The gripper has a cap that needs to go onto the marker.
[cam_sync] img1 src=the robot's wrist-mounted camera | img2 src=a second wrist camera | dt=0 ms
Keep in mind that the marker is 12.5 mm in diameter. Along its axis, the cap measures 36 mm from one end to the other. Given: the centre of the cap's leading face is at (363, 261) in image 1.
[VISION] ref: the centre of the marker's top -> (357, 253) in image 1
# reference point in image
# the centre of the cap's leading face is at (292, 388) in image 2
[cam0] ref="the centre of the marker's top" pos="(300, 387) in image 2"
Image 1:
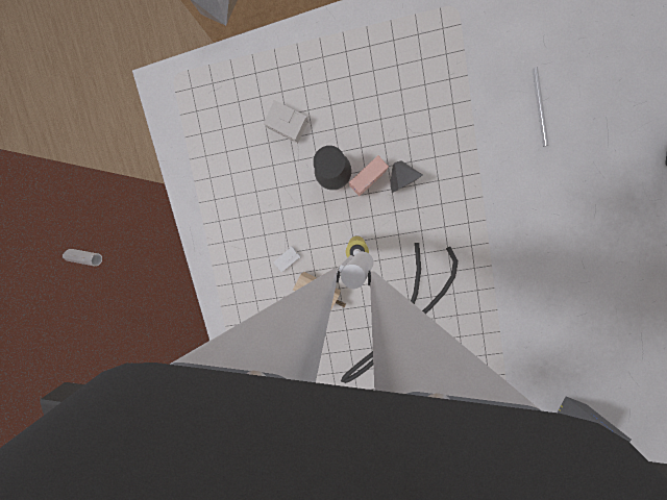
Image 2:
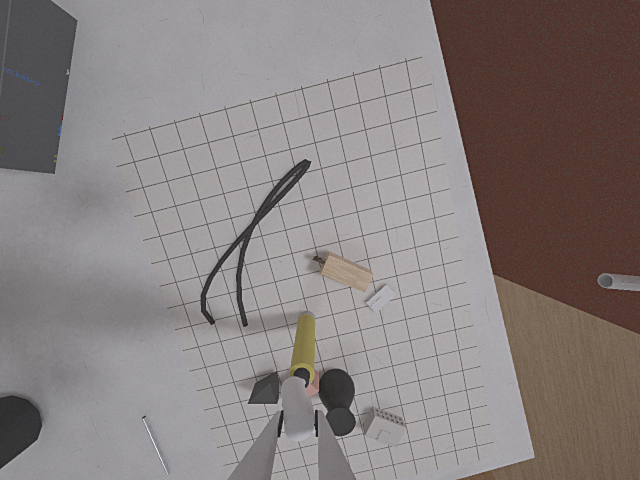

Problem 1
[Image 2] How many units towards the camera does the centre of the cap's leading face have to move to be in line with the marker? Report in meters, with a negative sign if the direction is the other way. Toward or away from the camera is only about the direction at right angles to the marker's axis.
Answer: -0.0045
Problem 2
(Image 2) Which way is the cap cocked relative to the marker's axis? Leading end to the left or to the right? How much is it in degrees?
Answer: 10° left
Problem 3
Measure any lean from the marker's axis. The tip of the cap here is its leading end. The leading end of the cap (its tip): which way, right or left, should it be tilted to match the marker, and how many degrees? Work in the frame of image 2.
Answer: Right, 10°
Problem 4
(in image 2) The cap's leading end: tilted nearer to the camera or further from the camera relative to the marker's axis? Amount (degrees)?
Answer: 9° further
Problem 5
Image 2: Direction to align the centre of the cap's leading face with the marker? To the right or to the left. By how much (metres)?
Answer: 0.0053 m right
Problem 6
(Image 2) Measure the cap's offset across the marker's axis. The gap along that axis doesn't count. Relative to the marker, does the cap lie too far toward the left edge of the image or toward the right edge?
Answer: It lies too far toward the left edge.
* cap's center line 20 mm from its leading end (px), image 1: (357, 269)
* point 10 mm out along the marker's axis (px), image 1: (357, 255)
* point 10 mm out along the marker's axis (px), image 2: (299, 398)
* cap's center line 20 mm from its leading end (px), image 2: (296, 407)
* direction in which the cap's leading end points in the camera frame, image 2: [-0.20, -0.01, 0.98]
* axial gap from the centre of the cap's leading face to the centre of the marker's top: 0.0068 m
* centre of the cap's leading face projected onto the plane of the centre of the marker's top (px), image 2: (293, 380)
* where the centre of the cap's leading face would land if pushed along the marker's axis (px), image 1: (362, 260)
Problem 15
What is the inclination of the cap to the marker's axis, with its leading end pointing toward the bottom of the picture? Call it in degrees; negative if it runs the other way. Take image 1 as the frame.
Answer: -7
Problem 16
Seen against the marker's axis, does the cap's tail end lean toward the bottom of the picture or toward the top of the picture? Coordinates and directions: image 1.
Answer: down
